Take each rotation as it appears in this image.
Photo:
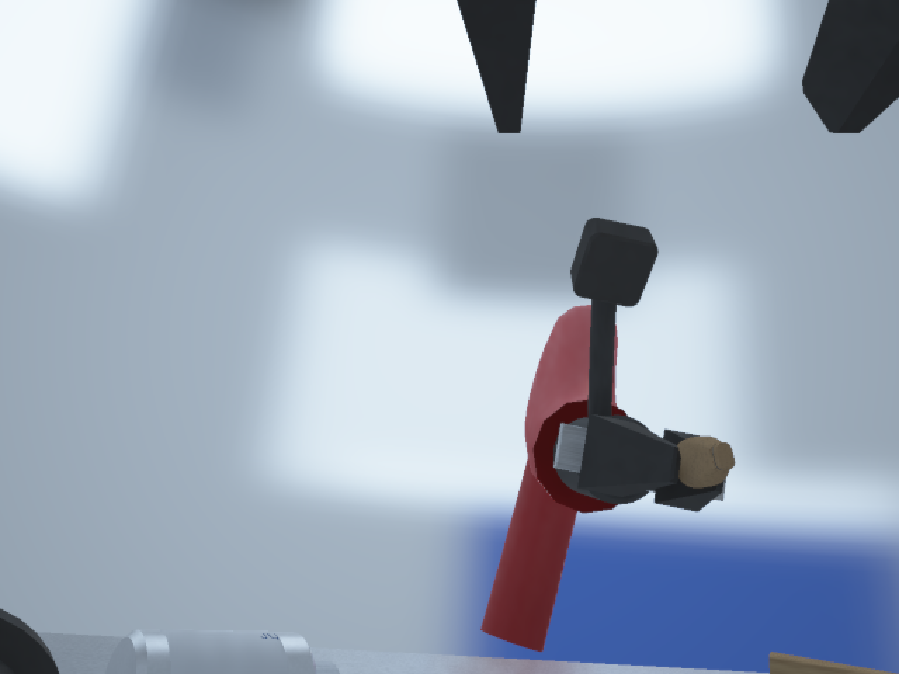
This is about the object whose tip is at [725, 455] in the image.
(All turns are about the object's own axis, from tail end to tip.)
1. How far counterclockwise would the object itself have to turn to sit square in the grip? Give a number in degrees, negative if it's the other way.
-19
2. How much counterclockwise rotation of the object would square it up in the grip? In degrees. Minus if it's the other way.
-19
